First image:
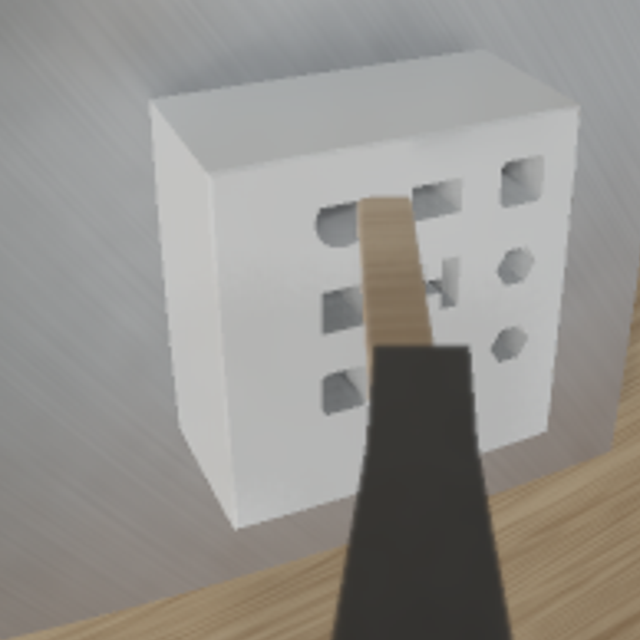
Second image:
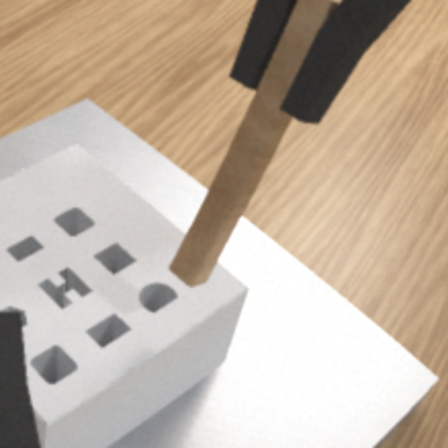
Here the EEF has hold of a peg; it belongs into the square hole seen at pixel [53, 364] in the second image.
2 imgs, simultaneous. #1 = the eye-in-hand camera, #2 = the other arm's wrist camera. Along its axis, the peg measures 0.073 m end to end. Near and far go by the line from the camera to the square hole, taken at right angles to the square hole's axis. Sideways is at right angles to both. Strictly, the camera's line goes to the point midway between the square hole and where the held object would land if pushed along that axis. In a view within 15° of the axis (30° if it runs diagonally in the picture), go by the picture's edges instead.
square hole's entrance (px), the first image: (522, 181)
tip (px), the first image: (385, 220)
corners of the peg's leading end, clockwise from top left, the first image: (357, 197), (411, 195), (412, 243), (359, 245)
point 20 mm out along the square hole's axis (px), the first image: (589, 229)
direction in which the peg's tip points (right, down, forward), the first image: [-0.08, -0.39, 0.92]
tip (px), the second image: (187, 275)
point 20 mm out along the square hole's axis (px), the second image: (57, 312)
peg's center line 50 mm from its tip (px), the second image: (281, 90)
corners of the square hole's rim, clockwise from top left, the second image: (27, 361), (57, 343), (80, 367), (50, 386)
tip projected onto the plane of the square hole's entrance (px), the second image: (178, 314)
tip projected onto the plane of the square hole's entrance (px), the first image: (343, 180)

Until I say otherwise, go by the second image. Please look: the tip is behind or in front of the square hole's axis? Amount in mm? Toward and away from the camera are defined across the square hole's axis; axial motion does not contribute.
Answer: behind, 21.3 mm

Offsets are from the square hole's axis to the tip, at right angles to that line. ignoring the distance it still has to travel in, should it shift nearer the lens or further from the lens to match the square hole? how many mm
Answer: nearer the lens, 21.3 mm

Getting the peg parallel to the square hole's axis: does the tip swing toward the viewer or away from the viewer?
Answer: away

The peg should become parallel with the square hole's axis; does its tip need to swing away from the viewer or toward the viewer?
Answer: away

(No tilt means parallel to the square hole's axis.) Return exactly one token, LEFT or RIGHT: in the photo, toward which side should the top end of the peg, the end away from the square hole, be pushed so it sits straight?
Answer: LEFT

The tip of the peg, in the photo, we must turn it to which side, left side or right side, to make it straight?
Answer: right

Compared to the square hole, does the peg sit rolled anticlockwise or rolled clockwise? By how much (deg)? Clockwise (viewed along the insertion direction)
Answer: anticlockwise, 2.0°

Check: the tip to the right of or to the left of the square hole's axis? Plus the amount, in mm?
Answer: right, 28.0 mm

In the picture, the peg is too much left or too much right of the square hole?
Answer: Too much right

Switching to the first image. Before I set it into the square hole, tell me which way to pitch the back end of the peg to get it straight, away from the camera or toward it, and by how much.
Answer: Away from the camera by 17.5°

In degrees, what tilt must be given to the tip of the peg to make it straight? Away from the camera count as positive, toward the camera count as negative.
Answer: -17.5°

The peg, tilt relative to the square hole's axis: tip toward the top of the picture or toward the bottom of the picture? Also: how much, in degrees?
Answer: up, 16.0°

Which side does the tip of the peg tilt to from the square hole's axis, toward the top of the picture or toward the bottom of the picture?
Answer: up
